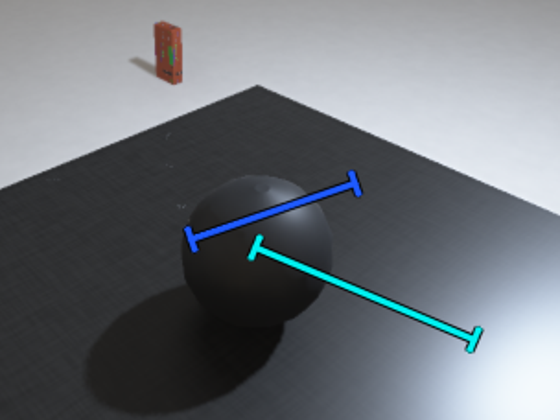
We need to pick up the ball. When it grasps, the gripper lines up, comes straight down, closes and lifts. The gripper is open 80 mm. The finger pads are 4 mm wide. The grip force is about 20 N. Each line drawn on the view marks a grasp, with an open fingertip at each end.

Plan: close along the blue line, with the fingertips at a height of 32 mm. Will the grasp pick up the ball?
No.
